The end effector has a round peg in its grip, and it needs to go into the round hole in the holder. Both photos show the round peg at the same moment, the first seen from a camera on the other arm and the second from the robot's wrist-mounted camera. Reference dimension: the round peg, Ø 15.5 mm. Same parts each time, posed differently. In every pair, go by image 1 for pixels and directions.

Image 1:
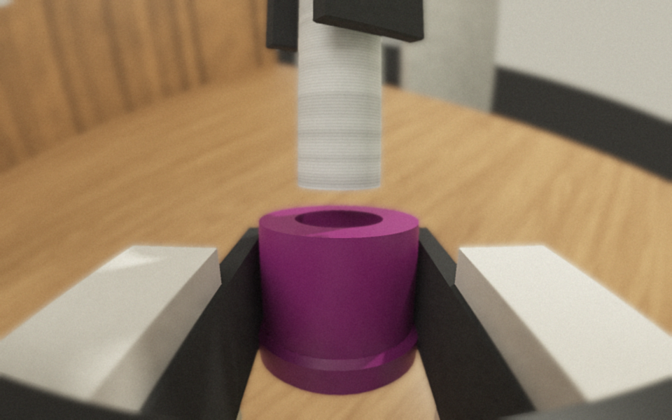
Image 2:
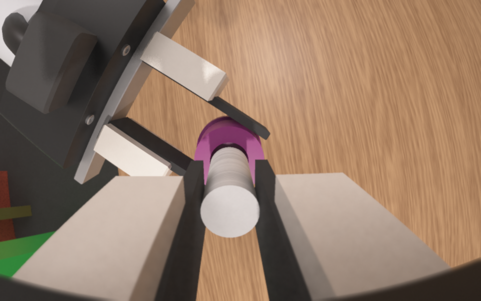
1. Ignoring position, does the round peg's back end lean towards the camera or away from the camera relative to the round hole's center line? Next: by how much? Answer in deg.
0°

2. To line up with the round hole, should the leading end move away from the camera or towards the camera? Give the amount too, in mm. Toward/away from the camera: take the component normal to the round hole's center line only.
0.0 mm

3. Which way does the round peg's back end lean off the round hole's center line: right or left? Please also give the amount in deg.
0°
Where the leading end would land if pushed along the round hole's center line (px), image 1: (338, 217)

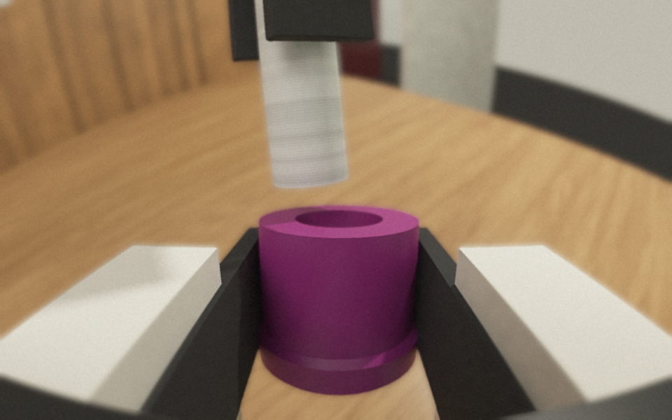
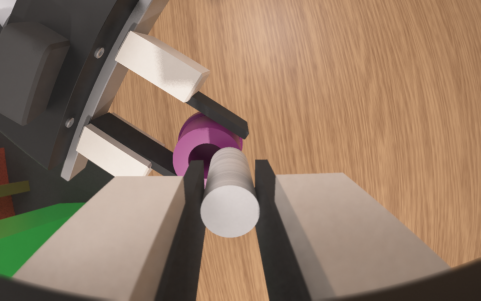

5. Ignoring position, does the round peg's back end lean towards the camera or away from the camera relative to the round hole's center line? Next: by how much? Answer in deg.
Towards, 4°

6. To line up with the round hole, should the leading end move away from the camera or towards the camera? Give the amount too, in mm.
Towards, 7.6 mm

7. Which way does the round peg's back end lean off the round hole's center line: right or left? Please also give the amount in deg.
Left, 6°
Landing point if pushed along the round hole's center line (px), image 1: (311, 210)

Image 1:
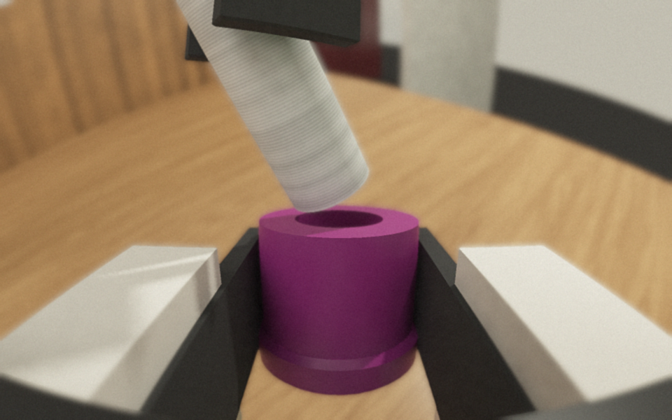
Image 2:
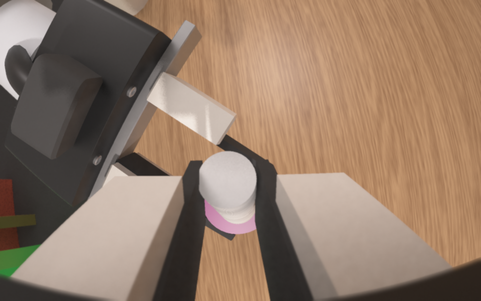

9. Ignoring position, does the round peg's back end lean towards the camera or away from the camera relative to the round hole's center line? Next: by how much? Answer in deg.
Towards, 23°

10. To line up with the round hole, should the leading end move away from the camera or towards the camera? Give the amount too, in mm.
Away, 1.2 mm

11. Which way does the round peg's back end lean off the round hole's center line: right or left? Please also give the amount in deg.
Left, 24°
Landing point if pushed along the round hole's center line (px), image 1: (329, 219)

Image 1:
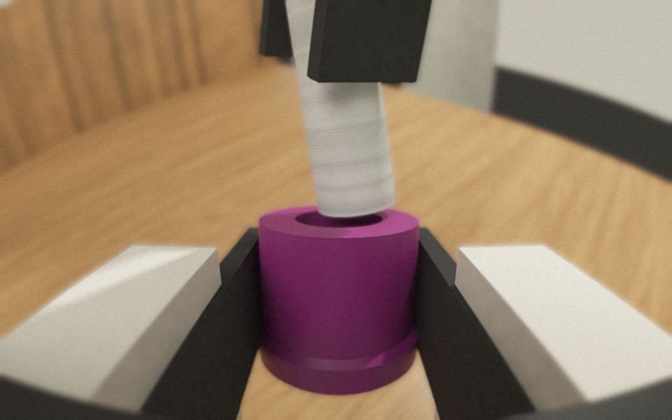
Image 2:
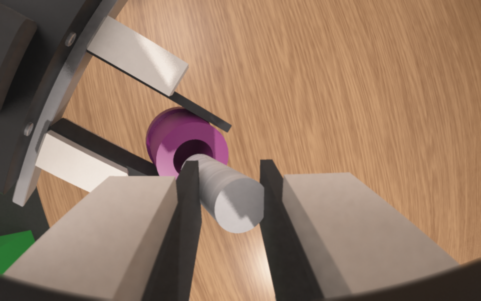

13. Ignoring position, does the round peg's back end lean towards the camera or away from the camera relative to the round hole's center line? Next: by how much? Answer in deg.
Towards, 6°

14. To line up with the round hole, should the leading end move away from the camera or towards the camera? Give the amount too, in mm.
Towards, 4.5 mm

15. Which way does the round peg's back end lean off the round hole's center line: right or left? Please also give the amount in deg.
Left, 9°
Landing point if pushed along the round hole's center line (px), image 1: (356, 213)

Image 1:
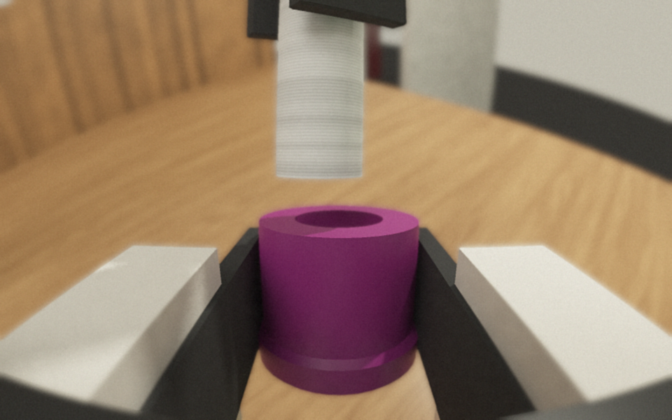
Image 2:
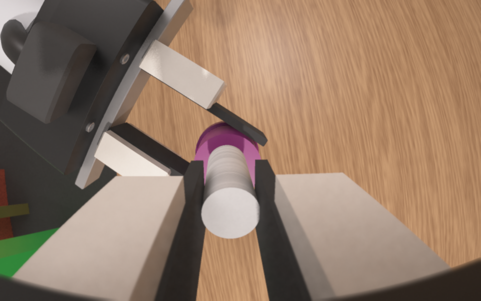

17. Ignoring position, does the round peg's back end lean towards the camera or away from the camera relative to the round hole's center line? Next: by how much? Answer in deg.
Away, 1°

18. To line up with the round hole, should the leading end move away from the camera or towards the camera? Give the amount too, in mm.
Away, 2.6 mm

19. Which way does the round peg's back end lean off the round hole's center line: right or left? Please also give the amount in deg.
0°
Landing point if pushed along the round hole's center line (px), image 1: (319, 220)
